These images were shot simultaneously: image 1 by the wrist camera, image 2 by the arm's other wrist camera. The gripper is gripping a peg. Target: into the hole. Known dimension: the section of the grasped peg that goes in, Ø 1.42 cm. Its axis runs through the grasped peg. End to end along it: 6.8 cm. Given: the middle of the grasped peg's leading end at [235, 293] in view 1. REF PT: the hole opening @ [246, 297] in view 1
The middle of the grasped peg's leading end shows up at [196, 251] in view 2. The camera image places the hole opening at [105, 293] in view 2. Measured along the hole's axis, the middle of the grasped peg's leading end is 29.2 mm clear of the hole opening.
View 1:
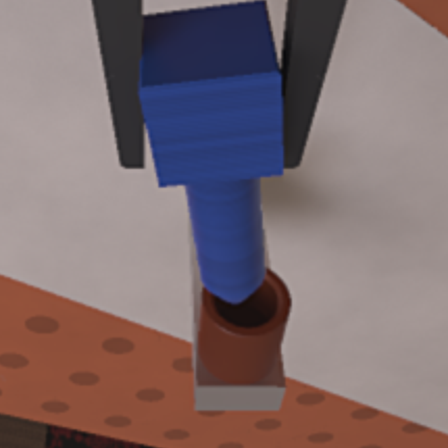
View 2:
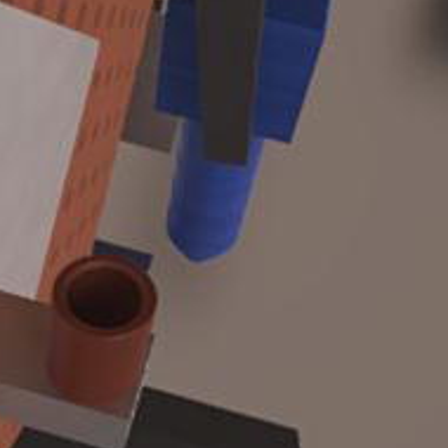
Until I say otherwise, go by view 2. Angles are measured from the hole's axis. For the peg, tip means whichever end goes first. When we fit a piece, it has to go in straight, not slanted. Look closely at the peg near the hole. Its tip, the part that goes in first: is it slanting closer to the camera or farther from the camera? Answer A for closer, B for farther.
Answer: B
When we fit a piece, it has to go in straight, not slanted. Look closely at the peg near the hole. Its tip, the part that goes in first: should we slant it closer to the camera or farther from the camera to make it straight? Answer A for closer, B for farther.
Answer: A
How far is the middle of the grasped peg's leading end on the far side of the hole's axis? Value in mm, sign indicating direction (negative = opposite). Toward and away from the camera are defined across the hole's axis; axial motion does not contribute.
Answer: -8.3
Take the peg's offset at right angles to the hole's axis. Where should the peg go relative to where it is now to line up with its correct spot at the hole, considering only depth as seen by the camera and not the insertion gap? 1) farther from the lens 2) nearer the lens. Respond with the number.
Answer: 1
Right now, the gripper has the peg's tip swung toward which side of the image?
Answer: Right
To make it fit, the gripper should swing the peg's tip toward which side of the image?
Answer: Left
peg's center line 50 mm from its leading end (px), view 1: [215, 127]
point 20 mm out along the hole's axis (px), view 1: [253, 253]
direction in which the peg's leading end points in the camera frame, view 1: [0.14, 0.68, 0.72]
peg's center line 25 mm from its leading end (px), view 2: [214, 172]
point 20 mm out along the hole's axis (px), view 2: [114, 235]
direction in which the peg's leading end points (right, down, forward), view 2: [-0.12, 0.67, 0.73]
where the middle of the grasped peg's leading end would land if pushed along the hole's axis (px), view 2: [173, 338]
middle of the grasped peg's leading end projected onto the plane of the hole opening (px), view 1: [225, 356]
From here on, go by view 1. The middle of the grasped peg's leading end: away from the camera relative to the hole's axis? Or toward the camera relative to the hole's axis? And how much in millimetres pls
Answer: toward, 19.1 mm
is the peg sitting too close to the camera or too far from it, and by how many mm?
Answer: too close to the camera, 19.1 mm
